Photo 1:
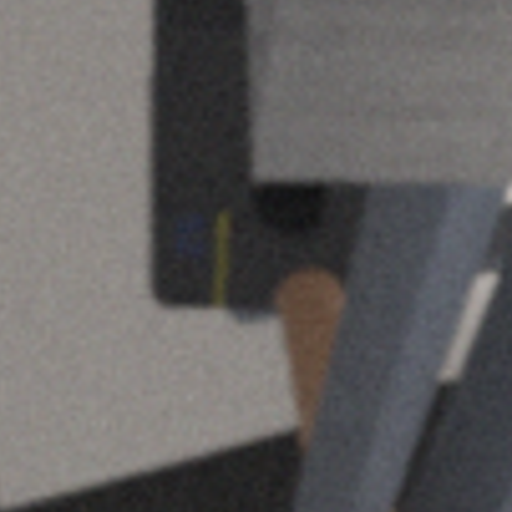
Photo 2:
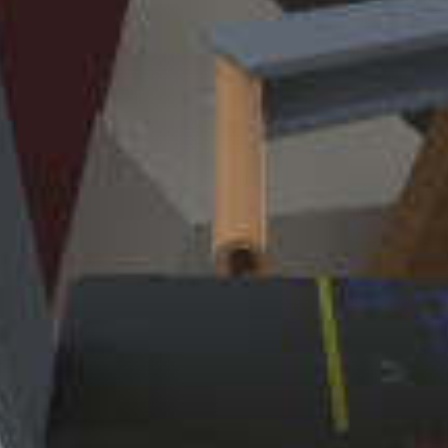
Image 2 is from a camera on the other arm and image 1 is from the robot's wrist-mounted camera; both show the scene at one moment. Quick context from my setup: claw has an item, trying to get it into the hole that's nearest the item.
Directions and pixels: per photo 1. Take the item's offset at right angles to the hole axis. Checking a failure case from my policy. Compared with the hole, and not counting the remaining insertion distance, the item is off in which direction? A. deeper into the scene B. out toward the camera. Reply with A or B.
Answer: B
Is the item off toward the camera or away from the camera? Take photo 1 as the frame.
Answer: toward the camera
